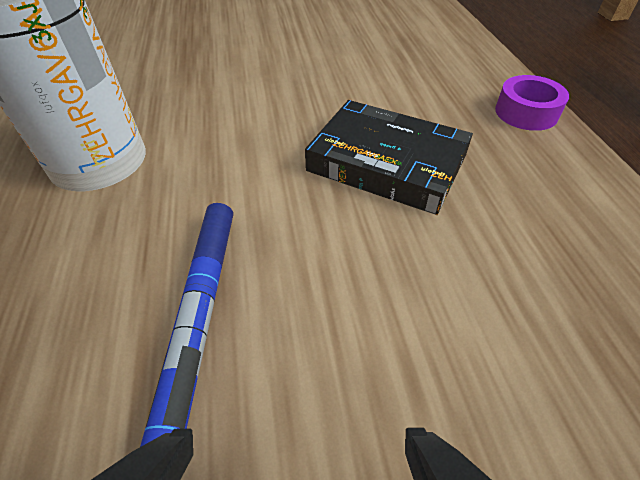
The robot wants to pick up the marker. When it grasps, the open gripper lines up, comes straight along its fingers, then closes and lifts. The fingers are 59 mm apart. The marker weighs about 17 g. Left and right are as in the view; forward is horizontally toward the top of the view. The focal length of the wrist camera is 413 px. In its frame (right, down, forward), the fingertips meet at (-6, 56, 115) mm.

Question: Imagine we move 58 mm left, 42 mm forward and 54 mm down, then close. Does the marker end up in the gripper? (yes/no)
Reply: yes

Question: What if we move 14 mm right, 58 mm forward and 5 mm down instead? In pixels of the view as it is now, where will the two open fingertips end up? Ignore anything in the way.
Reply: (264, 281) and (420, 280)
